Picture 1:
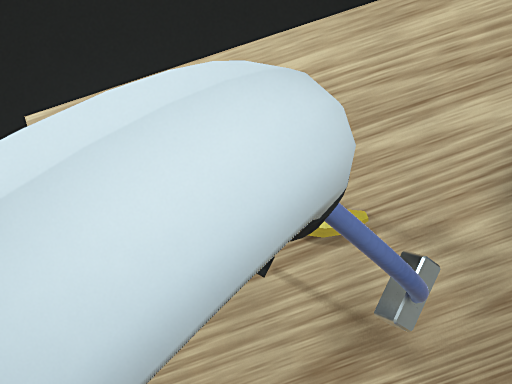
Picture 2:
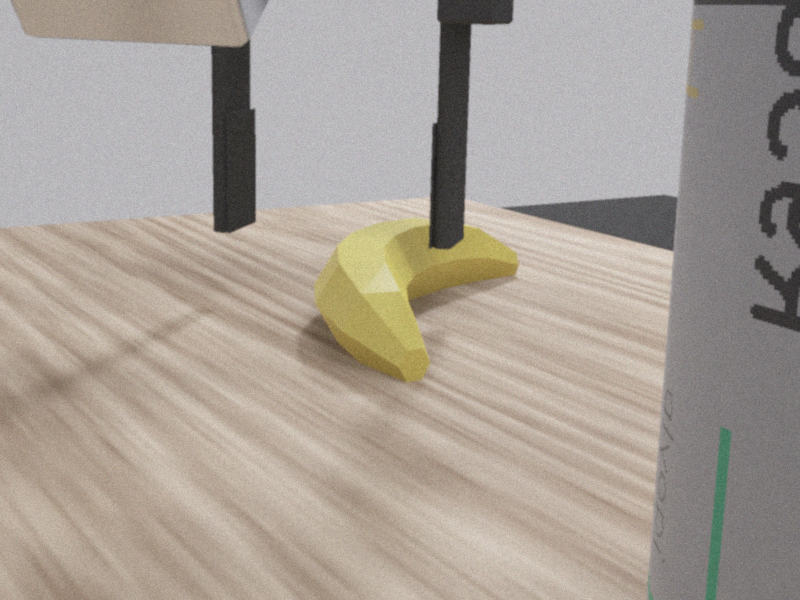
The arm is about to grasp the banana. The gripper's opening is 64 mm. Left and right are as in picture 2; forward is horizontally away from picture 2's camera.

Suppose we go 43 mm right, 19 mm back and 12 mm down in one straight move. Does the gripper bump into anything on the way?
Yes.
